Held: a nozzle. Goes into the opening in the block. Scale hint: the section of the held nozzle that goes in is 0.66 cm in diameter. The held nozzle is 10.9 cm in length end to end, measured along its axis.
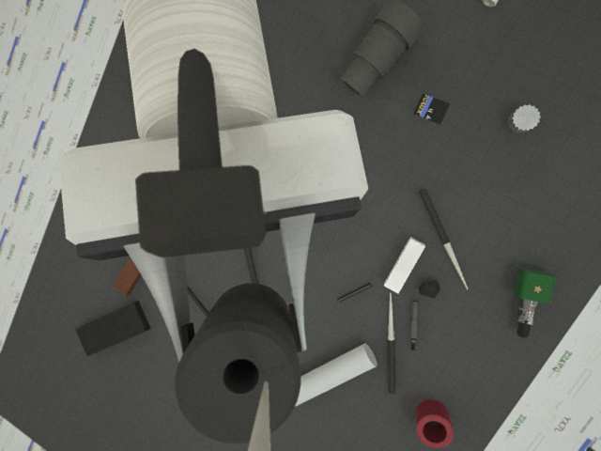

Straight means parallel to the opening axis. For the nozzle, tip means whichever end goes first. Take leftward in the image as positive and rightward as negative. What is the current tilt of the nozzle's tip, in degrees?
-2°
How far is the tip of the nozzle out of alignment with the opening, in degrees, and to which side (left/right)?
2 degrees, right
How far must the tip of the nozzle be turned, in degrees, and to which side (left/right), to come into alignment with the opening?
2 degrees, left
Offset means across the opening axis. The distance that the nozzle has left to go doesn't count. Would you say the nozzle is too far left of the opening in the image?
No
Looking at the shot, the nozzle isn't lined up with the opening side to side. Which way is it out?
Right
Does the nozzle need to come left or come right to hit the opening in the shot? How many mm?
Left, 9.0 mm
